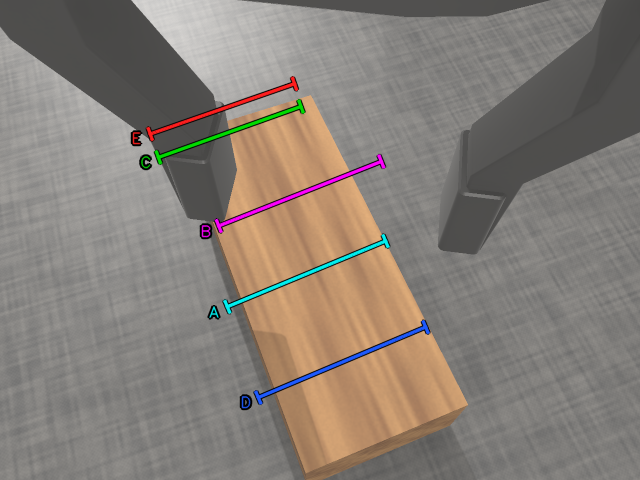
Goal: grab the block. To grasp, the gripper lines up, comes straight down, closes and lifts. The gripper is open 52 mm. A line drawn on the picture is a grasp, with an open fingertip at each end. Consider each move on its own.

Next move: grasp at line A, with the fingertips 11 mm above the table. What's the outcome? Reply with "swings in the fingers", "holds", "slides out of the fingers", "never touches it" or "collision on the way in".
holds

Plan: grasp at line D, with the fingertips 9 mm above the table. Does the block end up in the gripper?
Yes.
